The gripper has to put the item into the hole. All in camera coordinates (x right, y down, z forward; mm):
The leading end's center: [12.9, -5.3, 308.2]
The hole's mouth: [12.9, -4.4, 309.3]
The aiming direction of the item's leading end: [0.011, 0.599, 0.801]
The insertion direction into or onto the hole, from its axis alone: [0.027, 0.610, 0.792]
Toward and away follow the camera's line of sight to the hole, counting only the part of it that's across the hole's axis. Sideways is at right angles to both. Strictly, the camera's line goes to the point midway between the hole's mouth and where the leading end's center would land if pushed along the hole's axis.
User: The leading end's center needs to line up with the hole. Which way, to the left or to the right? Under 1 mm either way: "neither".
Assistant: neither

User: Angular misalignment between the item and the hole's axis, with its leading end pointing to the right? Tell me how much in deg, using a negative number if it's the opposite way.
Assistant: -1

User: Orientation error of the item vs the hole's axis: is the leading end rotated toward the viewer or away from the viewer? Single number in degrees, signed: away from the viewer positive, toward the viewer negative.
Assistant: 1
